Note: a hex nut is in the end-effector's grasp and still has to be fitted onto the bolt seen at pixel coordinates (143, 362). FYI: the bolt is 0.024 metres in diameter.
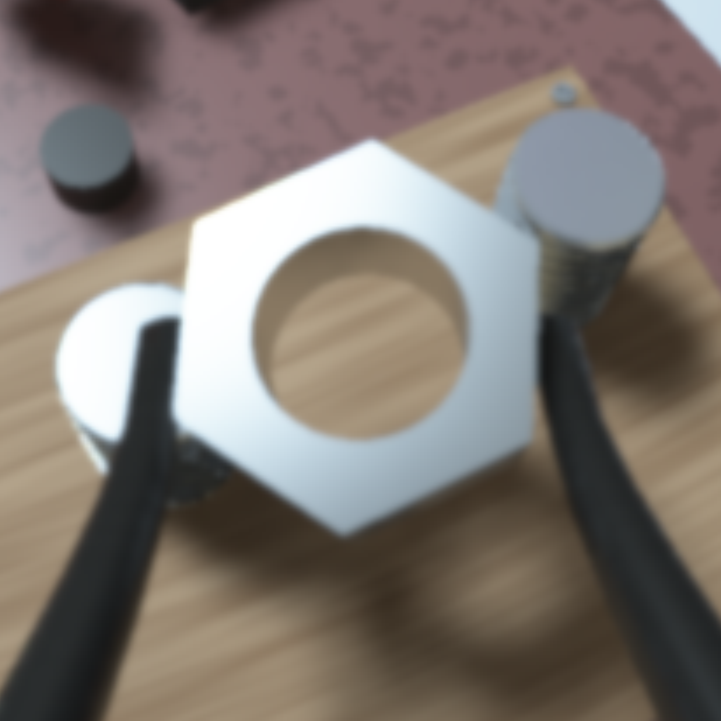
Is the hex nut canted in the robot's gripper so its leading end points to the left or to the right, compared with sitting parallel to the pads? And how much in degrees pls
right, 7°
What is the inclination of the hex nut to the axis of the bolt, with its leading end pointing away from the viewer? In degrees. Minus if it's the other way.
7
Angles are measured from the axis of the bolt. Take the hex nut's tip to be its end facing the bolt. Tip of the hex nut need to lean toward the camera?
Yes
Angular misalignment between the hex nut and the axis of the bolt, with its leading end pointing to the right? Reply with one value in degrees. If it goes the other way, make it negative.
7
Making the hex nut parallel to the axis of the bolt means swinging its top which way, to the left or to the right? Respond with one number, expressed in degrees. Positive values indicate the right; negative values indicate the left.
7
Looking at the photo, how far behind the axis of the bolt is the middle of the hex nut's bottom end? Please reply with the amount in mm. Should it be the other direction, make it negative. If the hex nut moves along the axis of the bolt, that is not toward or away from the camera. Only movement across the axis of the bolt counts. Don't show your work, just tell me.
-4.3
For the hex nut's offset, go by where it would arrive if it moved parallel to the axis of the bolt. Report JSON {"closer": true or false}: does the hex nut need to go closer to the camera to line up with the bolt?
{"closer": false}
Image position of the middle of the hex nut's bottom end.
[367, 367]
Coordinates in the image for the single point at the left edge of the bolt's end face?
[61, 367]
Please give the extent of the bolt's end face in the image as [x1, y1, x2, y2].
[61, 286, 226, 442]
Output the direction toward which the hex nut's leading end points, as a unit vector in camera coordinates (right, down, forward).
[0.11, 0.39, 0.91]
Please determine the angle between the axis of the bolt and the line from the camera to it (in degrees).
21°
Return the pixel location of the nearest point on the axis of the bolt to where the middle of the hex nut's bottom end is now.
[140, 353]
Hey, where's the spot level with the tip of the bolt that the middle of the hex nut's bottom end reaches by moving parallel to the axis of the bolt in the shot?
[365, 376]
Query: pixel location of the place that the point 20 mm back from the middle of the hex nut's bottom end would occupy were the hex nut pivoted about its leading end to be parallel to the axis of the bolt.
[379, 307]
